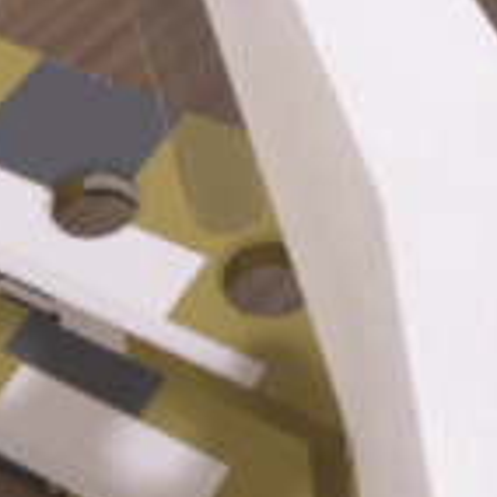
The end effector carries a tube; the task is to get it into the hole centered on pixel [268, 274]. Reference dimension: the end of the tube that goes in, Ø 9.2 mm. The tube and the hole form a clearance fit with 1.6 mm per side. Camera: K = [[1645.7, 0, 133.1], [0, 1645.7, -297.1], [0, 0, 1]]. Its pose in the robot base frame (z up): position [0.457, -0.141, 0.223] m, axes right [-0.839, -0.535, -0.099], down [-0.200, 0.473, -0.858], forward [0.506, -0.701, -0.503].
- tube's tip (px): (229, 208)
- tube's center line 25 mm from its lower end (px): (184, 44)
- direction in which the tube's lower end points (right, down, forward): [0.23, 0.87, 0.44]
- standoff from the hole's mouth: 22.5 mm
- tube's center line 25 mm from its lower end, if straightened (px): (214, 49)
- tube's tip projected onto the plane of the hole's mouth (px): (242, 334)
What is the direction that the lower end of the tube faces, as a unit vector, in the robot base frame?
[-0.14, -0.02, -0.99]
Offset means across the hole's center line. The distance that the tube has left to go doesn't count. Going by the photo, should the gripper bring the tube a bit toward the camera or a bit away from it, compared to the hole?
A bit away from the camera, 9.1 mm.
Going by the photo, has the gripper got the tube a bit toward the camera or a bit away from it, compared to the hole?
A bit toward the camera, 9.1 mm.
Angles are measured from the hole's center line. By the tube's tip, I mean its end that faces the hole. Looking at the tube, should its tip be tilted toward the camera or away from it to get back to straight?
away
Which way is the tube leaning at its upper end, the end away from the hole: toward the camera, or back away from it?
Back away from it
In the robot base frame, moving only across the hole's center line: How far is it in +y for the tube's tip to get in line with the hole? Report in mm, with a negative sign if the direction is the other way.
-9.8
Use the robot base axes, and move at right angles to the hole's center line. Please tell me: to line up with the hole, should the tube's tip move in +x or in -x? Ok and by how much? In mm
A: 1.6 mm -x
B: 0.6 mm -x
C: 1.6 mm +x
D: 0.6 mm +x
C
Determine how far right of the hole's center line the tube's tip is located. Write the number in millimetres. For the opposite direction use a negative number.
-4.0
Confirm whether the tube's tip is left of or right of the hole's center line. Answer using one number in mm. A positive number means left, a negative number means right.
4.0
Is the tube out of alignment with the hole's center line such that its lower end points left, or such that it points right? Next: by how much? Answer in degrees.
right, 8 degrees
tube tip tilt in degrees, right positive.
8
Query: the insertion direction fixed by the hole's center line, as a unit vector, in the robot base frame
[0.00, 0.00, -1.00]
